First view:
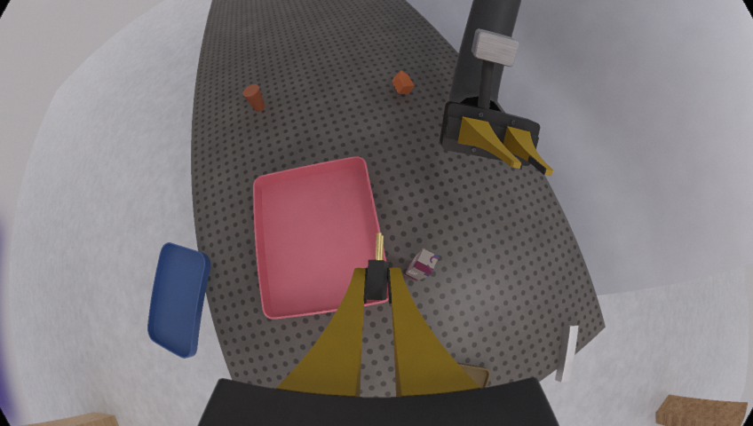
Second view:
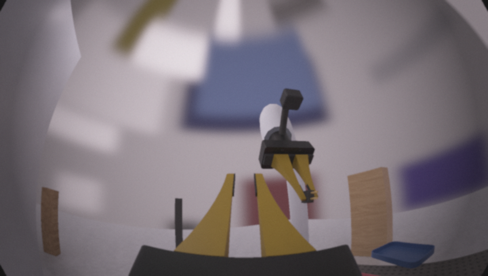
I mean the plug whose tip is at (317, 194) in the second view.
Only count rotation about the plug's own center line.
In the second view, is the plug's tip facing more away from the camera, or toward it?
toward
